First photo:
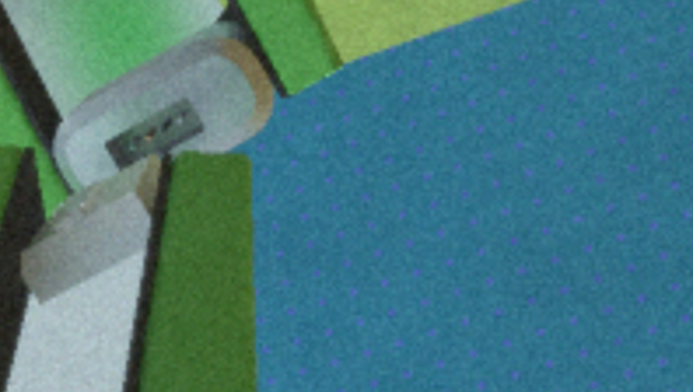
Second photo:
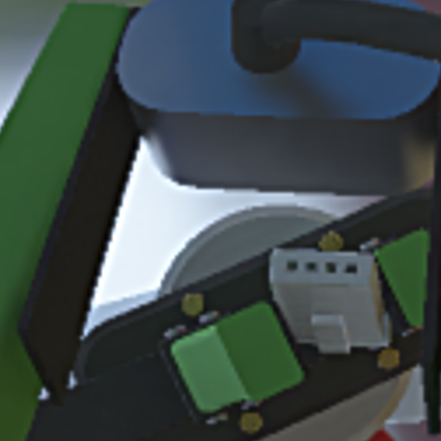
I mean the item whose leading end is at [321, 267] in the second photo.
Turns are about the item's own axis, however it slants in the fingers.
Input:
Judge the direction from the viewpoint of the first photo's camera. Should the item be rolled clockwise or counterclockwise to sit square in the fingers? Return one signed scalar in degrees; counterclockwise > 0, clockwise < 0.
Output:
-30.8
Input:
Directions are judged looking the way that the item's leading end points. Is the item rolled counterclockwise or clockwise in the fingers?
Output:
counterclockwise
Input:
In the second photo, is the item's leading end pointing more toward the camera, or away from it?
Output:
toward
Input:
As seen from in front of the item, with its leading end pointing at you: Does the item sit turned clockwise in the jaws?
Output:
yes
